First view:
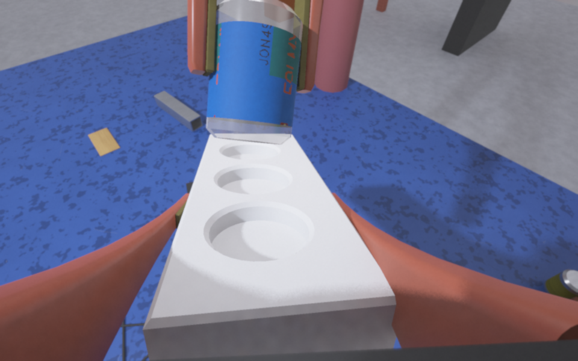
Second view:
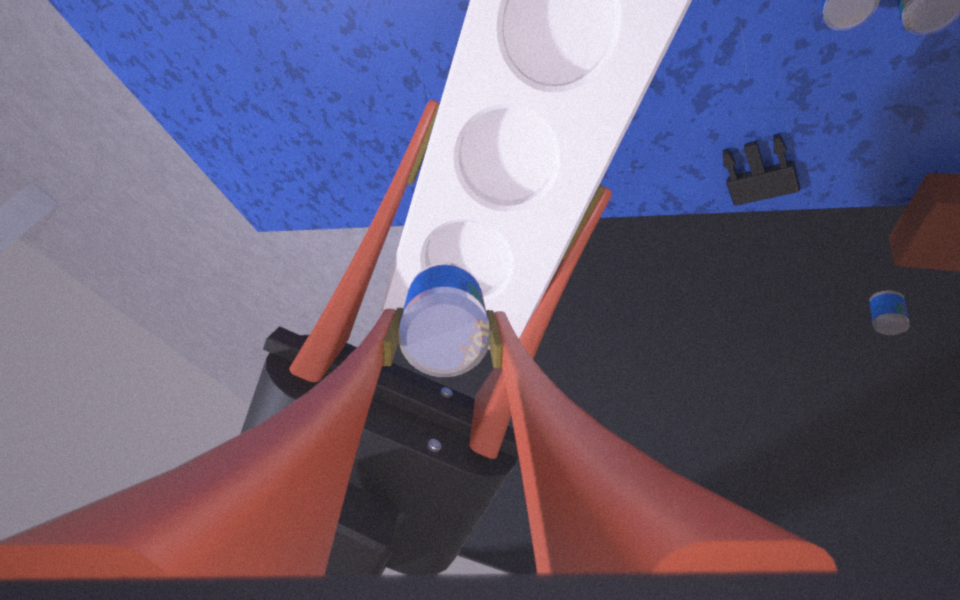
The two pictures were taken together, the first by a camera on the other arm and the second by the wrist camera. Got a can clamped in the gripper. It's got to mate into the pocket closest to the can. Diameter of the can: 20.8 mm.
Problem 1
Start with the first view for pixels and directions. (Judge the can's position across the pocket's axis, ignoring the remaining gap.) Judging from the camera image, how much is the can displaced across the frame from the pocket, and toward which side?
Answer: 3.0 mm toward the left
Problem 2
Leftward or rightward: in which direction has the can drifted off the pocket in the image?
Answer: Leftward
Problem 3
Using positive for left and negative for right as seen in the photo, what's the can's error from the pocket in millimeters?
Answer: +3.0 mm
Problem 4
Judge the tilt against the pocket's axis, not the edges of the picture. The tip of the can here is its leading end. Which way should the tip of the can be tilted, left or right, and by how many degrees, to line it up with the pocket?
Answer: Right, 5 degrees
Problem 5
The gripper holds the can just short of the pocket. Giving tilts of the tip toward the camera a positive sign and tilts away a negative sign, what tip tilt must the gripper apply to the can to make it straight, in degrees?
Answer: -14°
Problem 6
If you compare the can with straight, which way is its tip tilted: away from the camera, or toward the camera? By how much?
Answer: Toward the camera, 14 degrees
